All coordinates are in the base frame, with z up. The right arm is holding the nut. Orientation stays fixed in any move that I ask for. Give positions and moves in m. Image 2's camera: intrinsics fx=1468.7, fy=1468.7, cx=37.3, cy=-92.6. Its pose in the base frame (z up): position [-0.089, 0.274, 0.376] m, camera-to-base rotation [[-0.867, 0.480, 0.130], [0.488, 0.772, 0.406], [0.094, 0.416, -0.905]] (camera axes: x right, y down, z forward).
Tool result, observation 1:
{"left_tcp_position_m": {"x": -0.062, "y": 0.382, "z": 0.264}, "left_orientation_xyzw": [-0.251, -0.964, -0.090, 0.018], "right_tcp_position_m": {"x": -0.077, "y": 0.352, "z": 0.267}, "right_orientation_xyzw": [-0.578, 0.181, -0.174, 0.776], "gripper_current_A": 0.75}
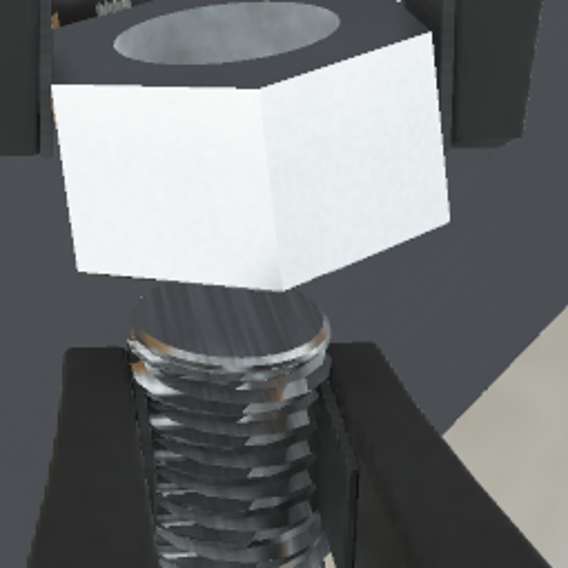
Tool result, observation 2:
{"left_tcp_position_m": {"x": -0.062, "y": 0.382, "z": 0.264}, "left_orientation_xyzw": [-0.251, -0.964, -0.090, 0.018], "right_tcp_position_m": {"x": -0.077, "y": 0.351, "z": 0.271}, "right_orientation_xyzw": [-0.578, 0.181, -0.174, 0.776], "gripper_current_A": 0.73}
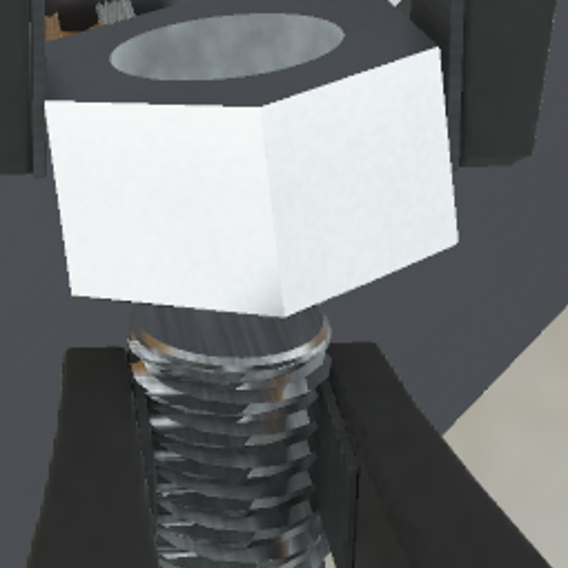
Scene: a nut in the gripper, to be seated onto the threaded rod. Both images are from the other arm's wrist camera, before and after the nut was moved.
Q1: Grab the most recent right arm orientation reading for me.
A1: [-0.578, 0.181, -0.174, 0.776]
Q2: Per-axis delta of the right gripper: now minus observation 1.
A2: {"x": 0.000, "y": -0.001, "z": 0.004}
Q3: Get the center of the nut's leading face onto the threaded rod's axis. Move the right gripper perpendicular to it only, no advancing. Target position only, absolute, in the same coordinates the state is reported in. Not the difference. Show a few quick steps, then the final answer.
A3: Now at {"x": -0.077, "y": 0.351, "z": 0.271}
Move by {"x": 0.001, "y": 0.003, "z": -0.010}
x: -0.077 + 0.001 = -0.076
y: 0.351 + 0.003 = 0.354
z: 0.271 - 0.010 = 0.261
So: {"x": -0.076, "y": 0.354, "z": 0.261}
